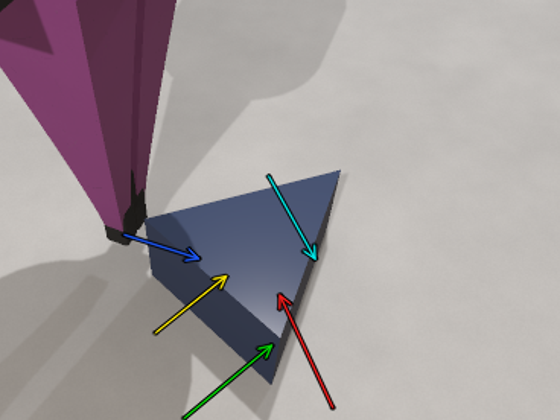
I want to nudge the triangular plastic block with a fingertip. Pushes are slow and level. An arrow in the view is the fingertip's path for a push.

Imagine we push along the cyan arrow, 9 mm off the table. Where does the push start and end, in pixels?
From (268, 176) to (315, 258)

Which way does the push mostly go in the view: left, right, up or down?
down

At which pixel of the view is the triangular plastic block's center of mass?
(253, 265)

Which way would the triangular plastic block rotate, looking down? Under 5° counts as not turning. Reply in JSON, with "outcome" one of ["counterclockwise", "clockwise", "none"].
{"outcome": "clockwise"}
